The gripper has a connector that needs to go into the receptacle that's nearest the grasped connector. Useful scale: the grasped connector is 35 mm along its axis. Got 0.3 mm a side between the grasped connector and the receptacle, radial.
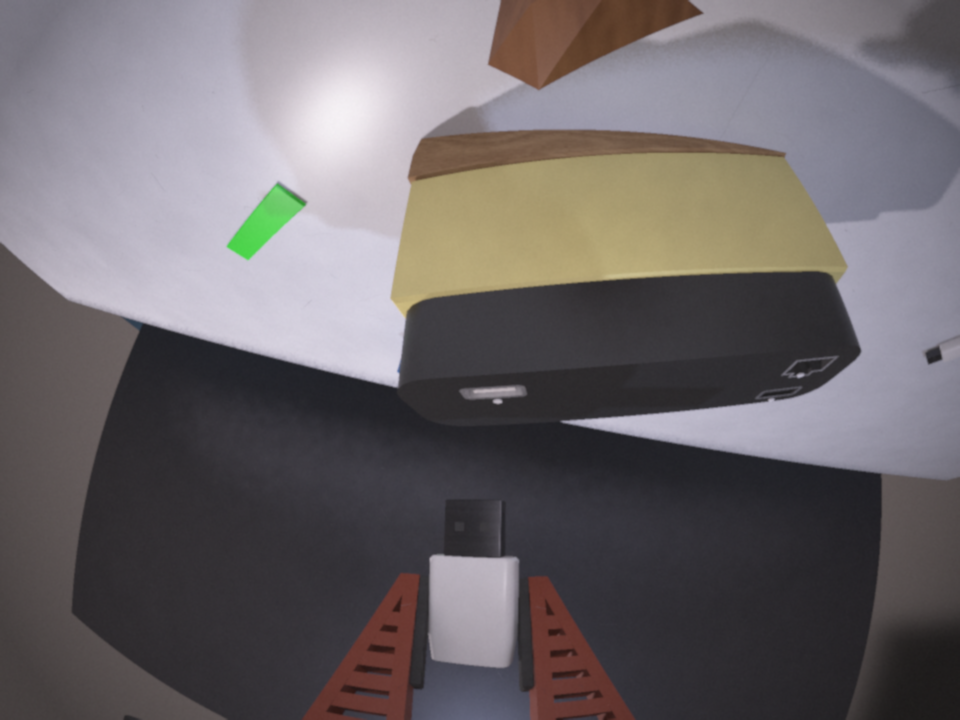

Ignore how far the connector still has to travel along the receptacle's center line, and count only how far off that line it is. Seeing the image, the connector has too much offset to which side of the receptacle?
The left
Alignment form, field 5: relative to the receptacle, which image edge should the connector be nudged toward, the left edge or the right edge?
Right edge
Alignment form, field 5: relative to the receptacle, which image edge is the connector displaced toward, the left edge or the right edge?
Left edge
